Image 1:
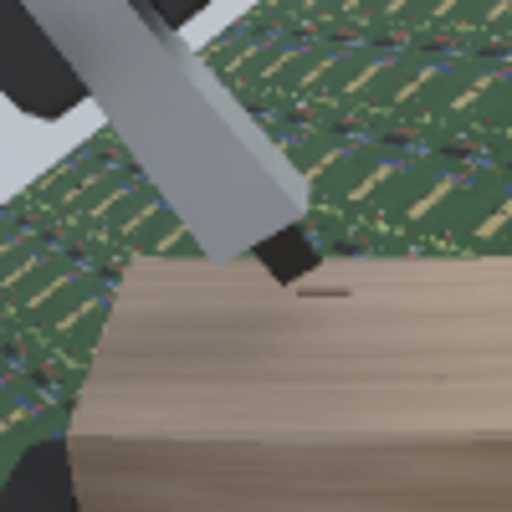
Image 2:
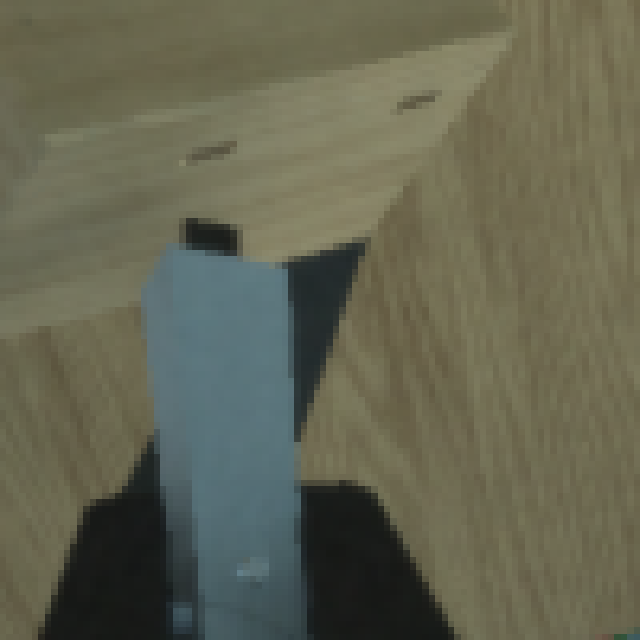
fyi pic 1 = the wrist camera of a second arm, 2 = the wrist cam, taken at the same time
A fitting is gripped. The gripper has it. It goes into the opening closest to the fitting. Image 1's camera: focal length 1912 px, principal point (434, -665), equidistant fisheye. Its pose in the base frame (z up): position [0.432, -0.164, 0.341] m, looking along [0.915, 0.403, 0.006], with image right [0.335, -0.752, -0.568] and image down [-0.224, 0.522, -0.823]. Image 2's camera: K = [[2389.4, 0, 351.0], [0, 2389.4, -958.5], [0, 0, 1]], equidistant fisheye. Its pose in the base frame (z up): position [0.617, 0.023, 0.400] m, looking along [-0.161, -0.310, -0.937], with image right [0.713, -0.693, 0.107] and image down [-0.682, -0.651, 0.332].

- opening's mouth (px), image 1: (323, 293)
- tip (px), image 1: (302, 273)
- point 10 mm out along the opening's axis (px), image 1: (315, 184)
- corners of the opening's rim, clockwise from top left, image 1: (297, 288), (351, 288), (350, 297), (295, 297)
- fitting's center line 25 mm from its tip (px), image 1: (101, 22)
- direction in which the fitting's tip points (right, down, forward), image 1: [0.57, 0.82, 0.00]
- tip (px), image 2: (209, 225)
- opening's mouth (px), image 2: (210, 153)
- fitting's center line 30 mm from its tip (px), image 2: (239, 592)
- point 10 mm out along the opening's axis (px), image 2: (292, 266)
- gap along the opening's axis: 3.8 mm
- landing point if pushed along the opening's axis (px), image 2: (180, 183)
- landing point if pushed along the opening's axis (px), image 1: (306, 313)
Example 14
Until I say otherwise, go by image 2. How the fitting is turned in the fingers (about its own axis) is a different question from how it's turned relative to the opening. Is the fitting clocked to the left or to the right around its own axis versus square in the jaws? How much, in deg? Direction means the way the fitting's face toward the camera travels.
Hard to tell from this view: somewhere between 12 deg right and 47 deg right. I'd look again from closer, or from another side.
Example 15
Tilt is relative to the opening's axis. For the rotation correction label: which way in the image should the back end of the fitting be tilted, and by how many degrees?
Right, 22°
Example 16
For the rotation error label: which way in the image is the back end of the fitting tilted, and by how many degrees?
Left, 22°
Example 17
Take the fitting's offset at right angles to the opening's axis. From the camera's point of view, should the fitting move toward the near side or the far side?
Toward the near side.
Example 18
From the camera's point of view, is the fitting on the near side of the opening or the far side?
The far side.
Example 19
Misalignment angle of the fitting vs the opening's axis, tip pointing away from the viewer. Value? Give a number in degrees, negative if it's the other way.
+25
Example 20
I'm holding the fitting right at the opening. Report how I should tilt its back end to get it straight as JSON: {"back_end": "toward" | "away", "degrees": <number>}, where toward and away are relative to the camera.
{"back_end": "away", "degrees": 25}
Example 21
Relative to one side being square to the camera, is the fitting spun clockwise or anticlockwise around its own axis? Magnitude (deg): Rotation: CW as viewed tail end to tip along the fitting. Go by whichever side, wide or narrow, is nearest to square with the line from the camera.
Unclear from this view: somewhere between 50 deg clockwise and 3 deg anticlockwise. A closer look or another angle would help.
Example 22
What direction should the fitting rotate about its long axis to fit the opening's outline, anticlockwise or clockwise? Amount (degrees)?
Can't tell exactly from this view: probably between 19 deg clockwise and 15 deg anticlockwise. I'd look again from closer, or from another side.
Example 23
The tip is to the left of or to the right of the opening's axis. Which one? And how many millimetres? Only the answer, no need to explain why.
left, 2.9 mm
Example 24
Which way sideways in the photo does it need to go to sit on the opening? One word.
right
